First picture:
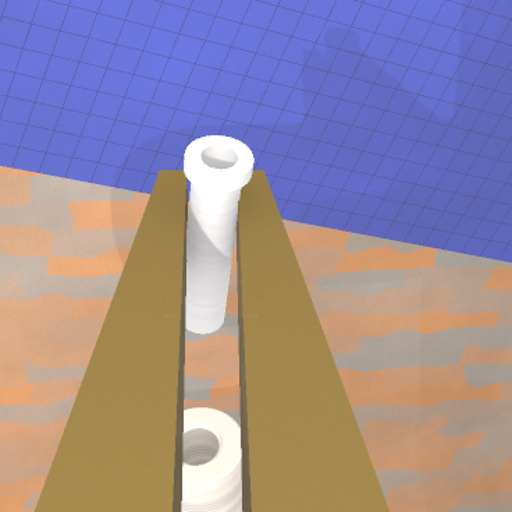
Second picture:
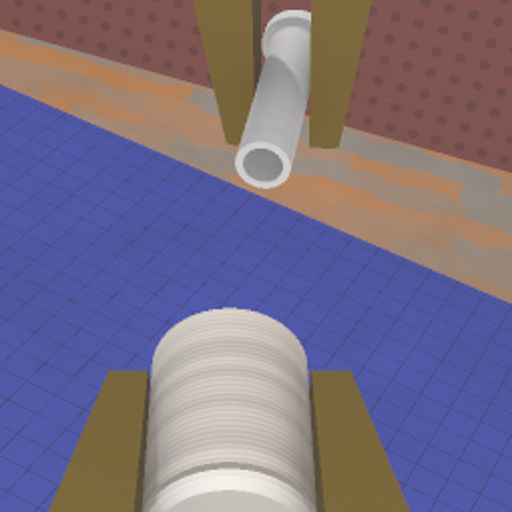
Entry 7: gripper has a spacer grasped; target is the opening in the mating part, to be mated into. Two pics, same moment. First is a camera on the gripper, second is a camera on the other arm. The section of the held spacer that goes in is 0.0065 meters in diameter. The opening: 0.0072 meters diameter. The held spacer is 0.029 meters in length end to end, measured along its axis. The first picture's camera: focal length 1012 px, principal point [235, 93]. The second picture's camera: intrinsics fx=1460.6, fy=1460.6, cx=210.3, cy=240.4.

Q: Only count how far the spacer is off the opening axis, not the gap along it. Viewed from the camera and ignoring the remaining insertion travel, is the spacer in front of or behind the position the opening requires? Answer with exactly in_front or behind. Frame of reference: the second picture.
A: in_front

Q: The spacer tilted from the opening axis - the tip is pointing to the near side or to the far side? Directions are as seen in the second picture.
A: far side

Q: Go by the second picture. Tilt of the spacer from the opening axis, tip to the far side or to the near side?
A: far side

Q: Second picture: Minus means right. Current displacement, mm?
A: -4 mm

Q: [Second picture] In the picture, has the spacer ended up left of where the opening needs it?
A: No

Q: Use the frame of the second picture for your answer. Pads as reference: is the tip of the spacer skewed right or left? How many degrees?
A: left, 5°
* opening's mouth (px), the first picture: [196, 443]
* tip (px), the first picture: [201, 316]
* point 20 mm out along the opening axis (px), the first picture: [184, 358]
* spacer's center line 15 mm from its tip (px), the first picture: [210, 240]
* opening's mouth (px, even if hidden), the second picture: [229, 367]
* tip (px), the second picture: [262, 165]
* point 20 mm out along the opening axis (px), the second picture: [229, 251]
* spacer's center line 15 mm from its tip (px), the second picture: [281, 97]
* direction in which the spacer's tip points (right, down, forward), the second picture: [-0.18, 0.60, -0.78]
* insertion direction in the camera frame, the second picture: [-0.01, 0.57, -0.82]
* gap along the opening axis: 32 mm
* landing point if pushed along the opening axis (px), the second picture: [268, 339]
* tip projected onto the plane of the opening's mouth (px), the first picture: [220, 460]

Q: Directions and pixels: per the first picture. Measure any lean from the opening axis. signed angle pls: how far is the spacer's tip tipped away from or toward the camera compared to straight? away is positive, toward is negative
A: +4°

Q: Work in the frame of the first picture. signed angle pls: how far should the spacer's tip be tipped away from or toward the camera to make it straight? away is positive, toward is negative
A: -4°
